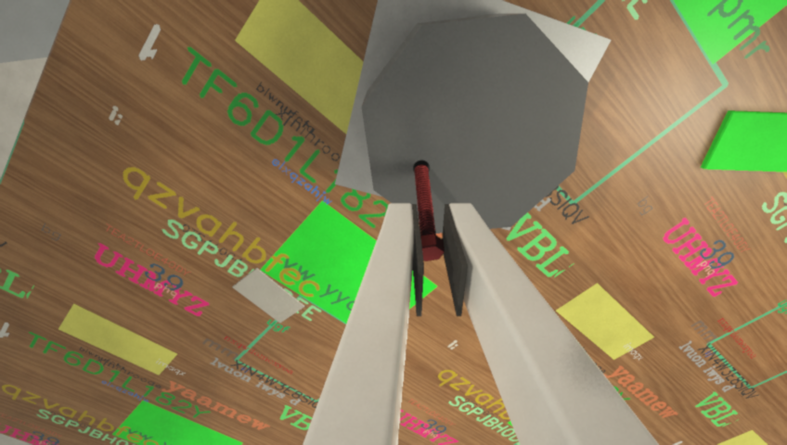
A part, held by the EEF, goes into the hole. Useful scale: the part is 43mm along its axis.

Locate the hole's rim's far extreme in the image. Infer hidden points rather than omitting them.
(422, 176)
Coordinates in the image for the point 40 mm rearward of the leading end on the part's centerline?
(429, 247)
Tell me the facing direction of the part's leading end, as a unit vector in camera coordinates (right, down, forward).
[-0.02, -0.77, 0.64]
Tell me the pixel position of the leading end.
(421, 170)
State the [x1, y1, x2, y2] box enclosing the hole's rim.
[412, 160, 430, 176]
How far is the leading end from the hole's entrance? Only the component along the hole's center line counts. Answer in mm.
2 mm
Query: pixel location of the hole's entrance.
(421, 168)
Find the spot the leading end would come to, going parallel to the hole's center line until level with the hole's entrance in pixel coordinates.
(420, 168)
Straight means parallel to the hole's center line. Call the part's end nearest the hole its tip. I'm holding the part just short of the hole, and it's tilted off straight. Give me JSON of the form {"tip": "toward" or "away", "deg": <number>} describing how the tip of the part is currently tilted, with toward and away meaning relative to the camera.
{"tip": "toward", "deg": 20}
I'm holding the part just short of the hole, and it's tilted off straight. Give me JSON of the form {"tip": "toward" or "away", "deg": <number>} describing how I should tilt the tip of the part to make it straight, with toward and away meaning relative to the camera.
{"tip": "away", "deg": 20}
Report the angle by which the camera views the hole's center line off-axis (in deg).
22 degrees
